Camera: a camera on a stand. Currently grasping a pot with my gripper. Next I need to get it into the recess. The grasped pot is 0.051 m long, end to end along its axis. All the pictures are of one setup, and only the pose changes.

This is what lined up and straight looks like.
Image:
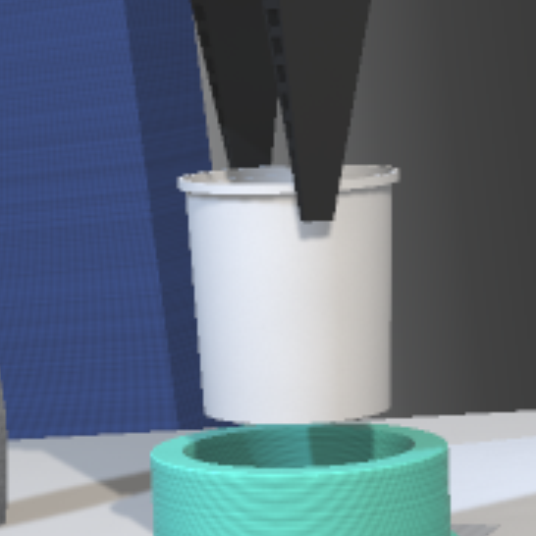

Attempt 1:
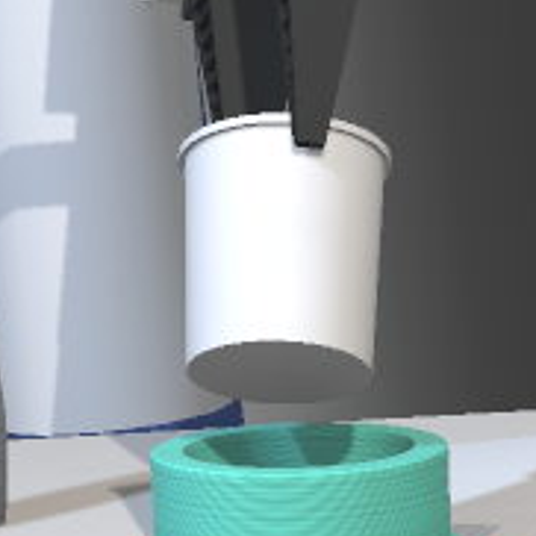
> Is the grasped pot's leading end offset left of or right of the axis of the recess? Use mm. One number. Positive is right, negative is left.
-3.7
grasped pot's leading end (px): (278, 373)
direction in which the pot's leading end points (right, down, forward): [-0.06, 0.93, -0.37]

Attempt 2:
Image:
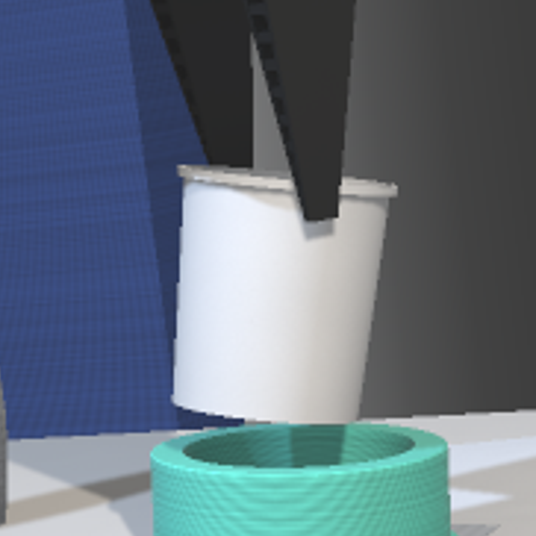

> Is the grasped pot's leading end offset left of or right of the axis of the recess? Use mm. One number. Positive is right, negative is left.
-7.0
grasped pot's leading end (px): (264, 410)
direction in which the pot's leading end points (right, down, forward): [-0.09, 0.99, 0.08]

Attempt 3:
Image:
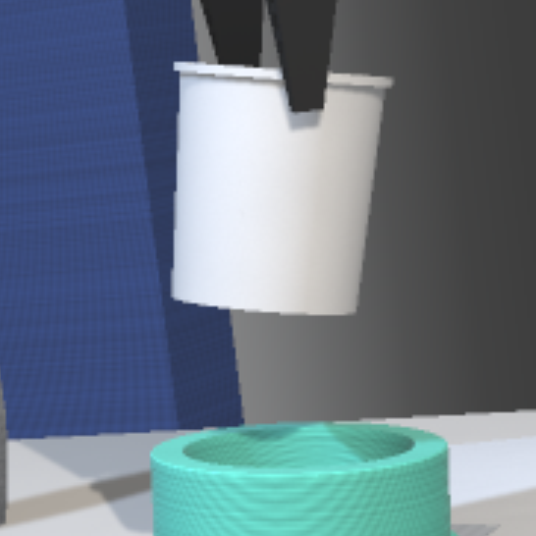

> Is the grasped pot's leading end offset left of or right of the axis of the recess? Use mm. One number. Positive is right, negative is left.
-6.3
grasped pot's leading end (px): (263, 303)
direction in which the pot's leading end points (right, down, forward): [-0.07, 0.99, 0.09]

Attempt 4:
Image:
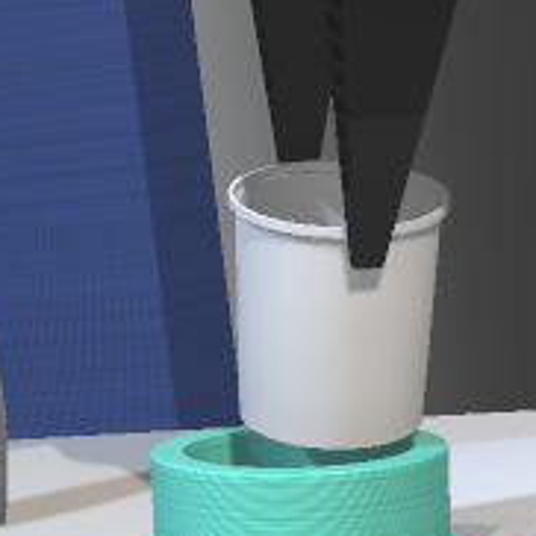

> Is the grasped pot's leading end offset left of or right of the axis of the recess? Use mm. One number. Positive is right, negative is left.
7.3
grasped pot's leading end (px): (330, 413)
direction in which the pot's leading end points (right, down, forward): [0.01, 0.94, 0.34]

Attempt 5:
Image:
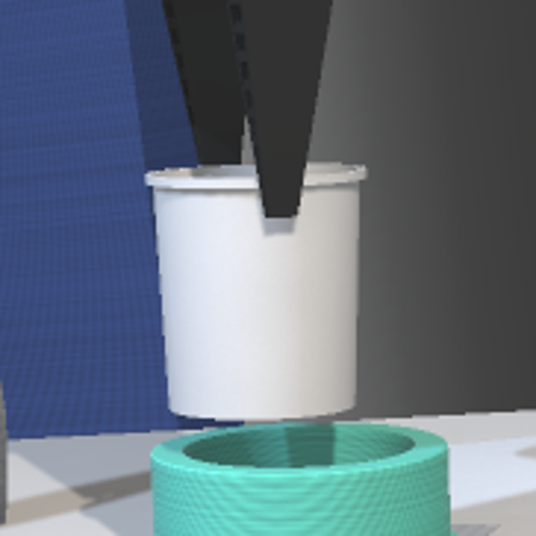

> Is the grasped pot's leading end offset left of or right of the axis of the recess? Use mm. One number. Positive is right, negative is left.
-7.5
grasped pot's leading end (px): (262, 406)
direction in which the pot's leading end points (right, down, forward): [0.04, 0.99, 0.10]

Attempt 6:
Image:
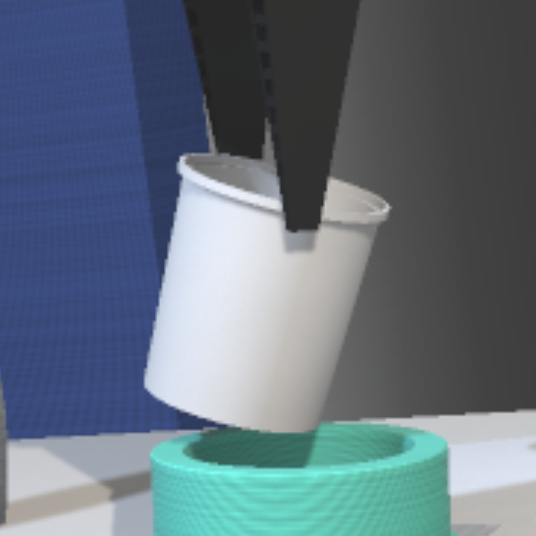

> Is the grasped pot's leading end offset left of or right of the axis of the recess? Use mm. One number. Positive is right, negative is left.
-14.3
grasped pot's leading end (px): (231, 402)
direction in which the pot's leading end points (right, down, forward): [-0.21, 0.95, 0.23]

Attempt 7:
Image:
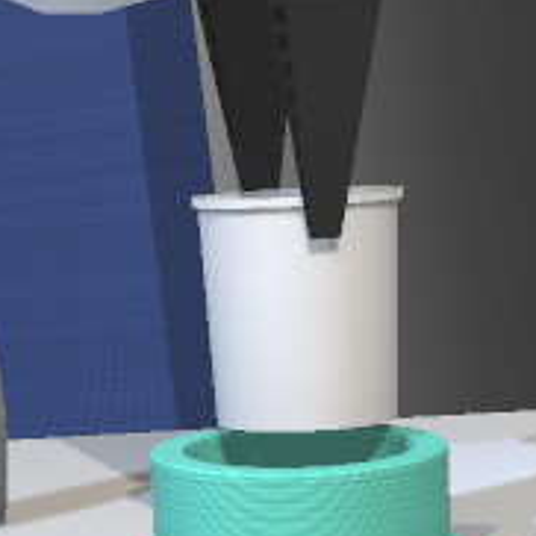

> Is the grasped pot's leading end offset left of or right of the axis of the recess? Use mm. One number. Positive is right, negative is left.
2.2
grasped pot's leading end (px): (307, 420)
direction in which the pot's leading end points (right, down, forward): [0.05, 1.00, 0.07]
